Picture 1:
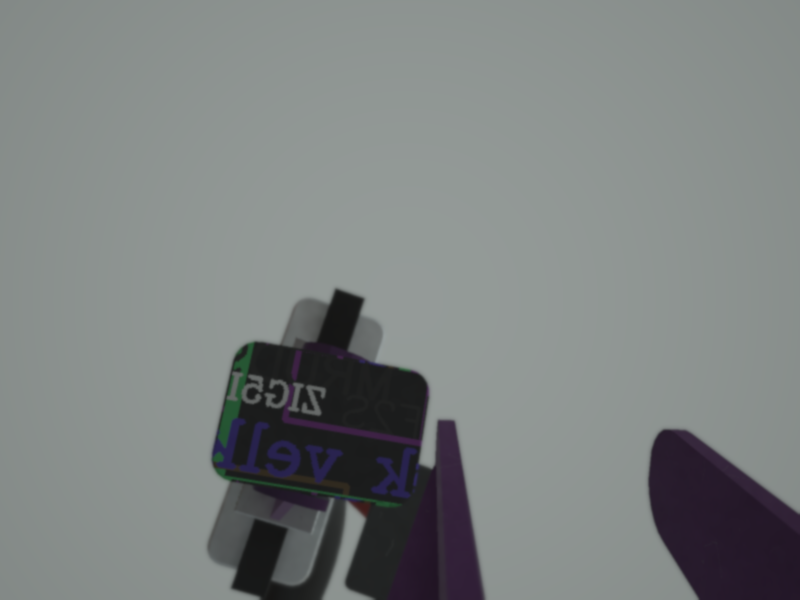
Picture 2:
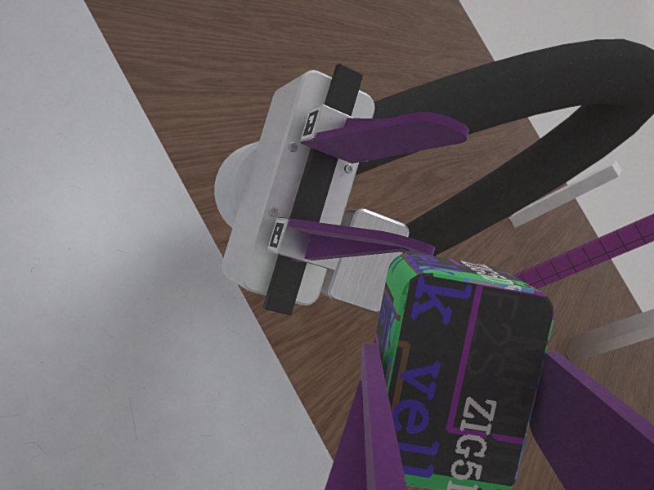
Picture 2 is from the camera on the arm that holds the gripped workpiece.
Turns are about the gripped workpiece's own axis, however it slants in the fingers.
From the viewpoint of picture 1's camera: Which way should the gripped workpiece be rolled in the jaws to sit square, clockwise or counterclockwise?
clockwise
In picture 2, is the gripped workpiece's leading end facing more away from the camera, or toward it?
away
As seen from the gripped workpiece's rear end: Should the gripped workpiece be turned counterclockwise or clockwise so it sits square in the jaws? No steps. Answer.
counterclockwise
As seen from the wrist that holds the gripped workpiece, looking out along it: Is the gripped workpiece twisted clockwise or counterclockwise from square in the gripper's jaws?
clockwise
